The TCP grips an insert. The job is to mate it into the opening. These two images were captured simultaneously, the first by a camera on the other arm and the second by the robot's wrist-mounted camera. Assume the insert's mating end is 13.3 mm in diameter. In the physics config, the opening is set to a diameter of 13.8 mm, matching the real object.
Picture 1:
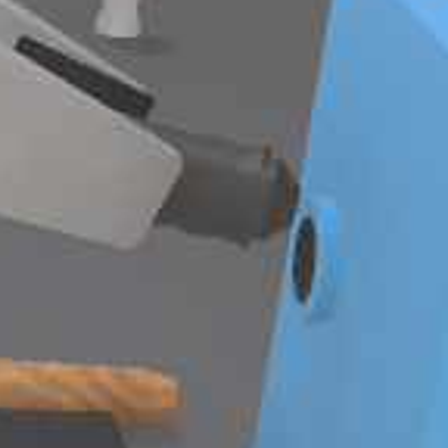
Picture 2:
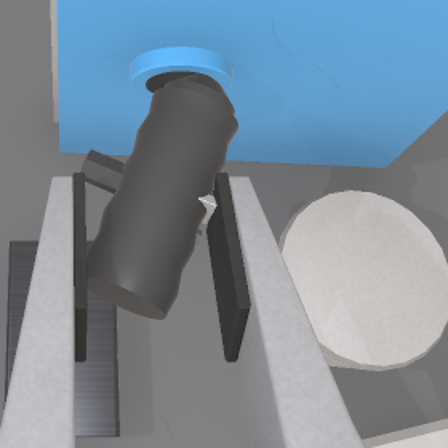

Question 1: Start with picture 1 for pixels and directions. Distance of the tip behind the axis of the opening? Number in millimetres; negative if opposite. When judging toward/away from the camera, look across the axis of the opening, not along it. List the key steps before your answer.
Picture 1: tip at (296, 206), opening at (304, 260)
Picture 2: tip at (206, 83), opening at (180, 85)
Let g be the gap along the axis, d the offset away from picture 1's camera, and s the offset downward in picture 1
s ≈ -8.2 mm
In picture 1 it looks 1.8 mm out along the axis: 0.97 g + 0.25 d = 1.8
In picture 2 it looks 4.5 mm across the axis (right is positive): -0.97 d + 0.26 s = 4.5
Solving: g = 3.6 mm, d = -6.8 mm
Answer: -6.8
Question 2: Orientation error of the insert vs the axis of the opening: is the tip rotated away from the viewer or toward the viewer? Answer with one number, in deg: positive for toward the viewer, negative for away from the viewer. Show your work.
If it were straight, the insert would be seen about 76° from end-on
It's seen about 95° from end-on
Its back end leans 95 - 76 = 19° away from the viewer, so its tip points toward the viewer
Answer: +19
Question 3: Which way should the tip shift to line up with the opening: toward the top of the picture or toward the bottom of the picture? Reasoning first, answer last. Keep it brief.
Tip at (296, 206), opening at (304, 260)
Gap along the axis ≈ 3.7 mm
Pushed straight in, it lands at (319, 208)
Its miss has a component of 53.1 px toward the top of the picture
Scale that way ≈ 6.51 px/mm
Offset = 53.1 / 6.51 = 8.2 mm
Answer: down
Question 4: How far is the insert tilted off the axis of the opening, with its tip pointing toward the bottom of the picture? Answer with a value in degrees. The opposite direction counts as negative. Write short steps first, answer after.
Tip at (296, 206)
10 mm back along its center line: (232, 191)
If it were straight, that would be at (231, 202)
The difference has a component of 10.7 px toward the top of the picture
At about 6.62 px/mm, that's 10.7 / 6.62 = 1.6 mm
Its back end leans asin(1.6 / 10) = 9° that way, so its tip points toward the bottom of the picture
Answer: +9
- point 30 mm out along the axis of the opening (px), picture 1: (114, 248)
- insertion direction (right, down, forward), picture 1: [0.99, 0.05, 0.12]
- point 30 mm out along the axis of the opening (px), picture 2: (183, 242)
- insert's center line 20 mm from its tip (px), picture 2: (167, 181)
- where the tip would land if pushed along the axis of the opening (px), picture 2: (205, 65)
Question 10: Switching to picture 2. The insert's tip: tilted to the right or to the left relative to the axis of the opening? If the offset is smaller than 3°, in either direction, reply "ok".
right
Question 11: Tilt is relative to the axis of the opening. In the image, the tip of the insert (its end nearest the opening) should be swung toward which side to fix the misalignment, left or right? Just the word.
left
